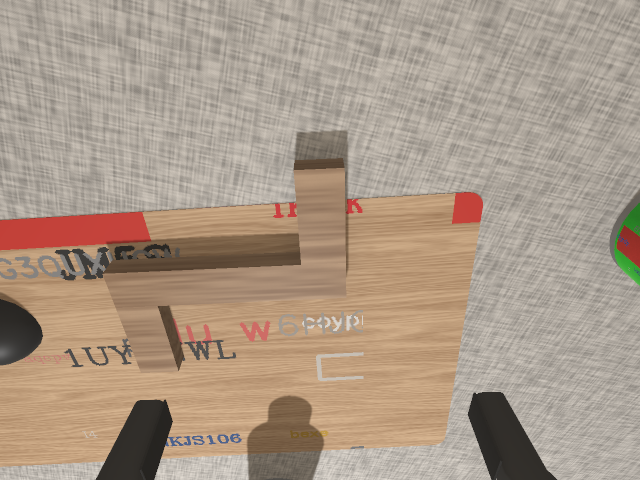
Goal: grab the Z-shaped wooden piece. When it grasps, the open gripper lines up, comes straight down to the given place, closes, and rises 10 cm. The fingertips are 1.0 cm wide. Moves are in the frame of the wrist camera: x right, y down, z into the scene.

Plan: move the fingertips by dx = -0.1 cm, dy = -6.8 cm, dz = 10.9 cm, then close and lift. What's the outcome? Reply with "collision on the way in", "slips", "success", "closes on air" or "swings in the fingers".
success

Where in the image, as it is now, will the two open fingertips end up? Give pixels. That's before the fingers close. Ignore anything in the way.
(238, 209) and (398, 206)

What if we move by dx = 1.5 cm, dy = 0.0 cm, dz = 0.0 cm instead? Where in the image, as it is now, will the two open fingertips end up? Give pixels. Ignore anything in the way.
(218, 411) and (519, 404)

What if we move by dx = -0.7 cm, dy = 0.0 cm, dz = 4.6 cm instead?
(193, 364) and (413, 359)

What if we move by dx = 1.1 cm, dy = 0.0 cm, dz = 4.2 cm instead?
(235, 367) and (459, 362)

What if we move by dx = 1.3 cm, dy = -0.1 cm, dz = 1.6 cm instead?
(224, 387) and (490, 381)

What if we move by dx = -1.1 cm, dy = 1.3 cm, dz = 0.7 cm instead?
(142, 441) and (427, 434)

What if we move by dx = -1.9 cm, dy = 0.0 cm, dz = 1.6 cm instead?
(129, 391) and (396, 385)

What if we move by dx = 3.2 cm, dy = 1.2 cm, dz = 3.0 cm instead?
(285, 408) and (526, 403)
